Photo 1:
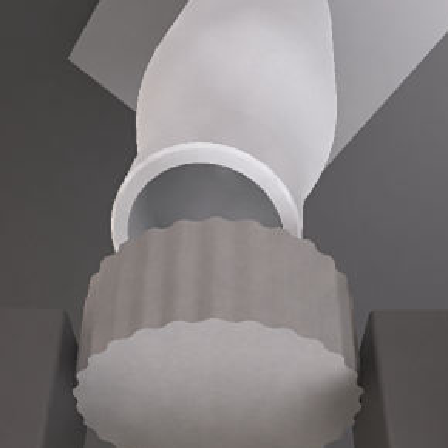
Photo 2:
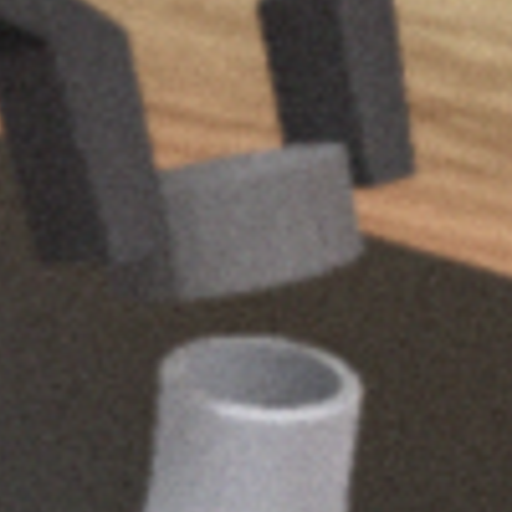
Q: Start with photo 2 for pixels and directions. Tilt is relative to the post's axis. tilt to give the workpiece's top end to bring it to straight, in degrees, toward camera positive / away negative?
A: +10°
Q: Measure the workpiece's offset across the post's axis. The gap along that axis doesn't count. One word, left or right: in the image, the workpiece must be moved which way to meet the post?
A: right
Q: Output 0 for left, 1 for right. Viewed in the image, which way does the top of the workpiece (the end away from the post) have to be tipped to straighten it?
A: 1
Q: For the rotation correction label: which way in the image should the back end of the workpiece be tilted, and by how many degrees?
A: Right, 16°
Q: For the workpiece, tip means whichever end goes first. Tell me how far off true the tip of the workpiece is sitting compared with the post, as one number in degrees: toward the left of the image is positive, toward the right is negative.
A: -16°
